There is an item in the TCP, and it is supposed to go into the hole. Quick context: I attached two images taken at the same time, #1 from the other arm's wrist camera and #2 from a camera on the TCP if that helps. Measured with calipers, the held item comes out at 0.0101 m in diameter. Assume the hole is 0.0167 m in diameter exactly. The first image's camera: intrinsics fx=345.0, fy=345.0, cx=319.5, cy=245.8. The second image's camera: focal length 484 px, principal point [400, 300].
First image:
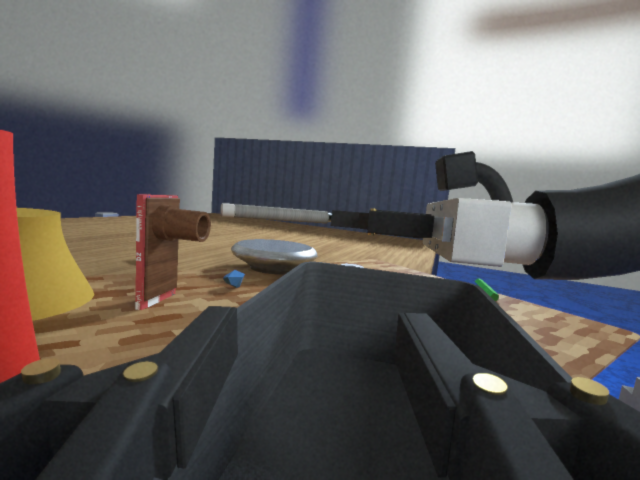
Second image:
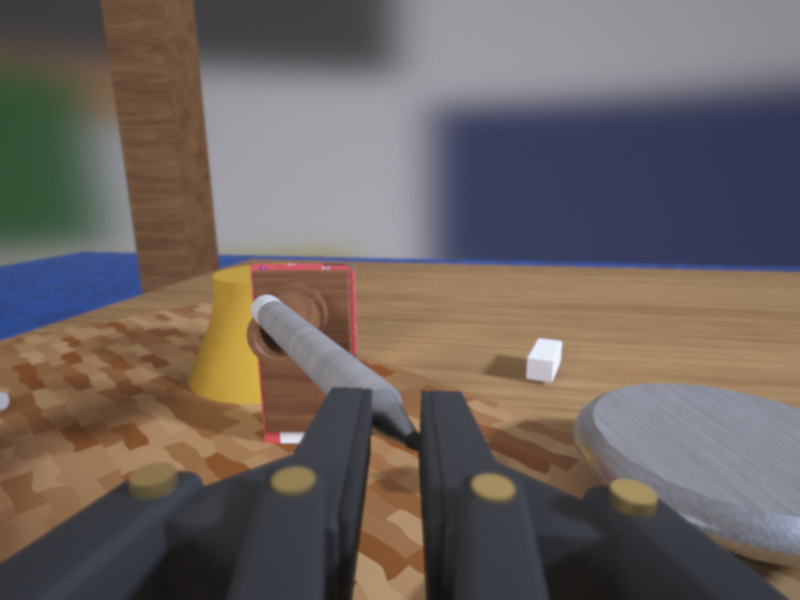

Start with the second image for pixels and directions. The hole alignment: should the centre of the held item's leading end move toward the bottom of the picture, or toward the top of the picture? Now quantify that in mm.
14 mm down

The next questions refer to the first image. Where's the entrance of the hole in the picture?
[203, 226]

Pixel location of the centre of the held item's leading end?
[220, 209]

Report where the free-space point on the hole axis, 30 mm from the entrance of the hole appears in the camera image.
[241, 231]

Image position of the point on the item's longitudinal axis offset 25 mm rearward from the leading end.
[254, 212]

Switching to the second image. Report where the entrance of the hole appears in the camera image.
[277, 336]

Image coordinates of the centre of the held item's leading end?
[265, 308]

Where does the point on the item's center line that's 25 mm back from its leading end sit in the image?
[286, 327]

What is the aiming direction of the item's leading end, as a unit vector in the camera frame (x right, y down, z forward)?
[-0.49, -0.21, 0.85]

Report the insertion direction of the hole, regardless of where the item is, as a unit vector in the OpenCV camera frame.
[0.01, -0.24, 0.97]

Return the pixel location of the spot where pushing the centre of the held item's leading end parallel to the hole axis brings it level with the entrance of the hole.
[275, 299]

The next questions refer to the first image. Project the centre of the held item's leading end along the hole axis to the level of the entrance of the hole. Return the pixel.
[204, 208]
